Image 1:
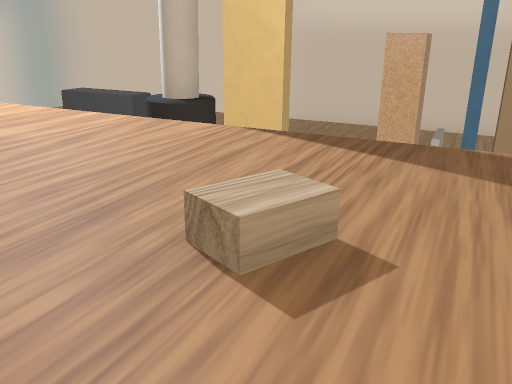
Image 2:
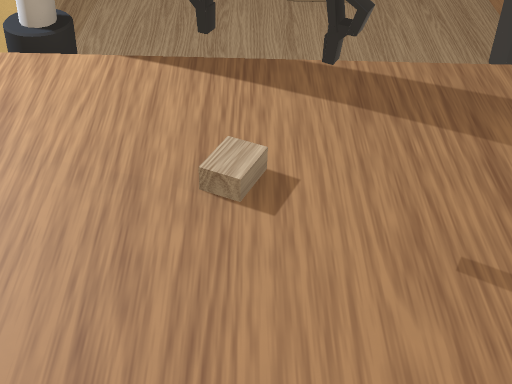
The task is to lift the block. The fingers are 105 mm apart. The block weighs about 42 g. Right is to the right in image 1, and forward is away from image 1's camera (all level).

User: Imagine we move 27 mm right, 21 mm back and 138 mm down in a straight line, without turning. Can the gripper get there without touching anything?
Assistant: No.
